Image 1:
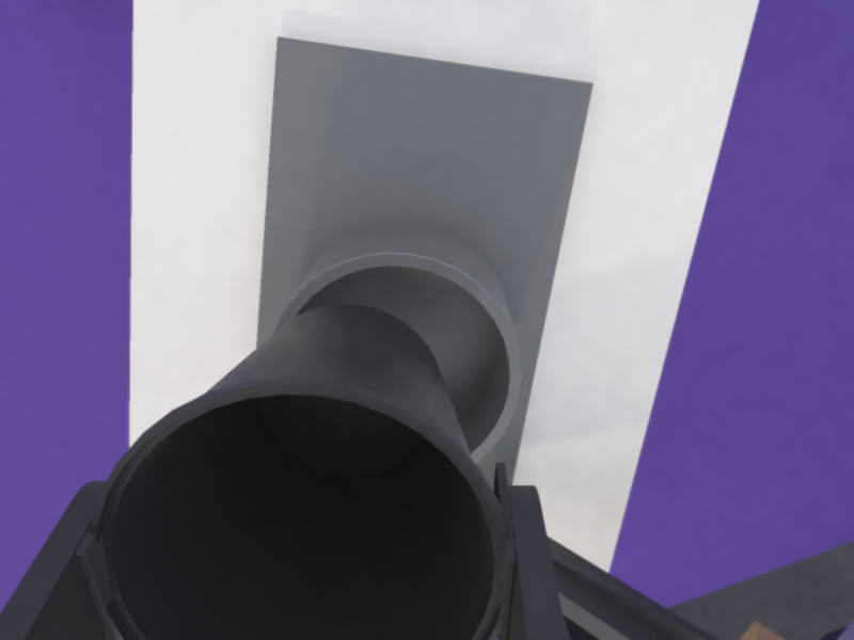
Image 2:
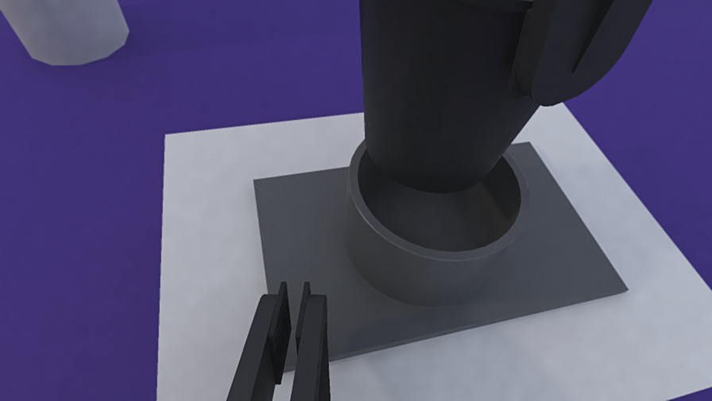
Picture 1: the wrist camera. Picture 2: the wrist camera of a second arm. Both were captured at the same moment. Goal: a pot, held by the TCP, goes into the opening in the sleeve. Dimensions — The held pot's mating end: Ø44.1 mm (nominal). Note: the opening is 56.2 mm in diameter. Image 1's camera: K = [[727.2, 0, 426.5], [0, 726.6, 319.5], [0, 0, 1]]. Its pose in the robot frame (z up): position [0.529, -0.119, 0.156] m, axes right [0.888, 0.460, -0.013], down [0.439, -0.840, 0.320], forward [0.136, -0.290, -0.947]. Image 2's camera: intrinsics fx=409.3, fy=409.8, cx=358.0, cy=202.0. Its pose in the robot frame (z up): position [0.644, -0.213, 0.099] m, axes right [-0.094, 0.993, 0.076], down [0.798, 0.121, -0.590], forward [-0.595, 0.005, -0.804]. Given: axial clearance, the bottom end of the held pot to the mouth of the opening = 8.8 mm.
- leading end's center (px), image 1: [348, 394]
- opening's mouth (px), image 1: [394, 377]
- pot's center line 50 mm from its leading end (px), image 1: [316, 519]
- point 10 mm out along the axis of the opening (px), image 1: [392, 394]
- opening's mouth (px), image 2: [439, 179]
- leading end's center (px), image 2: [429, 141]
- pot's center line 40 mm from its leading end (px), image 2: [463, 32]
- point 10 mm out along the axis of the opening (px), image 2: [446, 160]
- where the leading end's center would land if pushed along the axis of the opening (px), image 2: [424, 158]
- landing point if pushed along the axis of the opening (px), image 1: [352, 379]
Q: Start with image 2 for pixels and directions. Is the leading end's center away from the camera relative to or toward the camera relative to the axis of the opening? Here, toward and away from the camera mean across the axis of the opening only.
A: away
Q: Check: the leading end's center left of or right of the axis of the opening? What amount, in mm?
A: left, 7.1 mm
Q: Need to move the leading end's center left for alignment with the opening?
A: no
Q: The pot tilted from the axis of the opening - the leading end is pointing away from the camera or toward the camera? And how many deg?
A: 0°
